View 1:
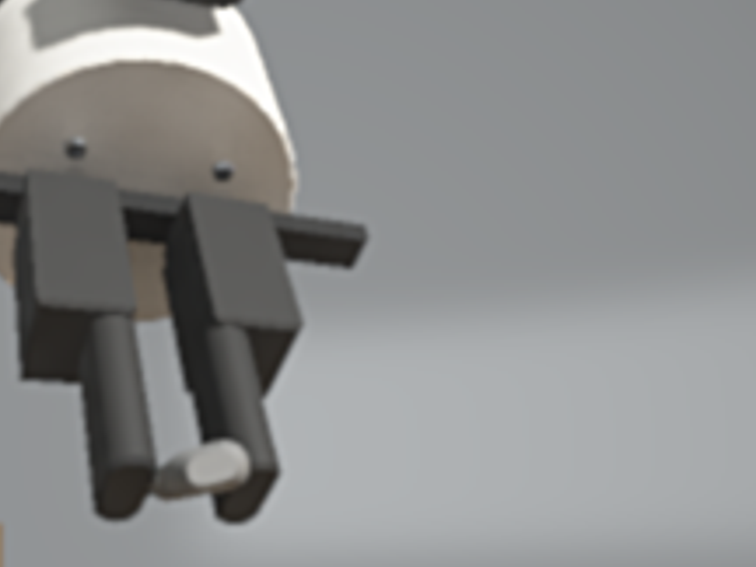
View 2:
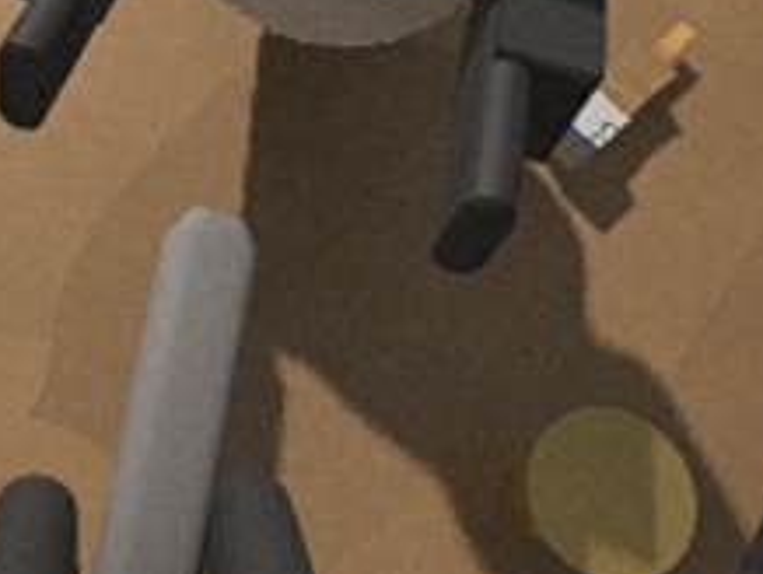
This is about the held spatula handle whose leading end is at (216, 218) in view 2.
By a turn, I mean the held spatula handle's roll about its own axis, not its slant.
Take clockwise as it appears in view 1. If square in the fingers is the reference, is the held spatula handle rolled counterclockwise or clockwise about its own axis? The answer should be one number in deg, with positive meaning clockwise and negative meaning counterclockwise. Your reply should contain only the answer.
-15.2
